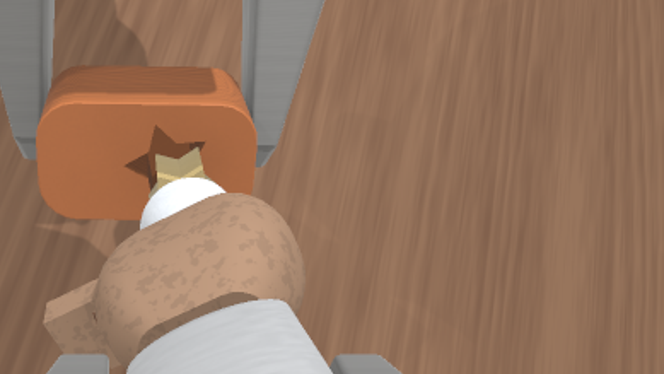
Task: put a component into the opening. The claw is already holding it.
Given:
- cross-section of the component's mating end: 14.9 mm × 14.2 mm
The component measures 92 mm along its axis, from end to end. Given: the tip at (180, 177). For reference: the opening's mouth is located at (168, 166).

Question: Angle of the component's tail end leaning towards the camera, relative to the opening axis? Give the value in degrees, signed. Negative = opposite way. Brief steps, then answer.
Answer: Tip at (180, 177)
50 mm back along its center line: (198, 289)
If it were straight, that would be at (194, 291)
The difference has a component of 2.0 px nearer to the camera
At about 5.27 px/mm, that's 2.0 / 5.27 = 0.4 mm
Its tail end leans asin(0.4 / 50) = 0° that way
Answer: 0
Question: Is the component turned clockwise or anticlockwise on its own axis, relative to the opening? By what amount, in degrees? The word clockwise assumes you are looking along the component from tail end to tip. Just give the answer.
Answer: 29° anticlockwise
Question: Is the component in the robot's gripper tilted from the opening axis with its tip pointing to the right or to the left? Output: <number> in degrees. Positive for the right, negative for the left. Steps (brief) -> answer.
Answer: Tip at (180, 177)
50 mm back along its center line: (198, 289)
If it were straight, that would be at (194, 291)
The difference has a component of 3.5 px to the right
At about 6.08 px/mm, that's 3.5 / 6.08 = 0.6 mm
Its tail end leans asin(0.6 / 50) = 1° that way, so its tip points to the left
Answer: -1
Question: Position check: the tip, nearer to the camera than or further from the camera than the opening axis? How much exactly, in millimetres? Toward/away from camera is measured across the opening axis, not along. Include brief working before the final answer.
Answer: Tip at (180, 177), opening at (168, 166)
Gap along the axis ≈ 3.9 mm
Pushed straight in, it lands at (179, 170)
Its miss has a component of 5.9 px further from the camera
Scale that way ≈ 4.32 px/mm
Offset = 5.9 / 4.32 = 1.4 mm
Answer: 1.4 mm further
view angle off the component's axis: 21°
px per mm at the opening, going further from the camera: 4.3
